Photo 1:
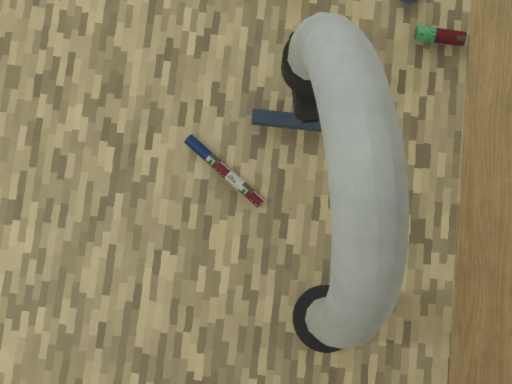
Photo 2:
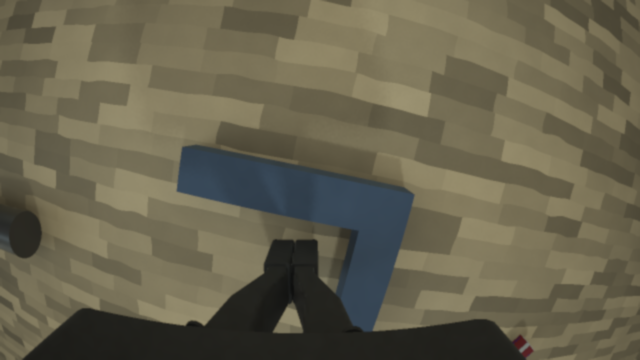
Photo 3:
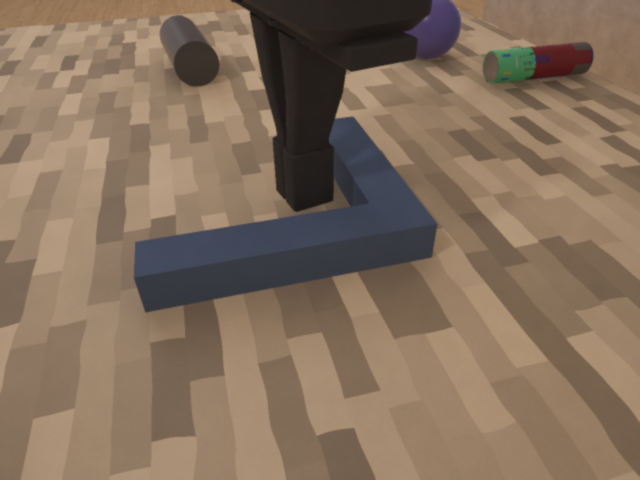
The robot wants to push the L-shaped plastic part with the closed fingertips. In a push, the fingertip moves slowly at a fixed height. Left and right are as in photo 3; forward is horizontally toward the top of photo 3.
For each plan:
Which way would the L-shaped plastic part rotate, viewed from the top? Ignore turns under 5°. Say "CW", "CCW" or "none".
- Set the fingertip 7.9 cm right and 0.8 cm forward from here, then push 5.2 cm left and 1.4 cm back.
none
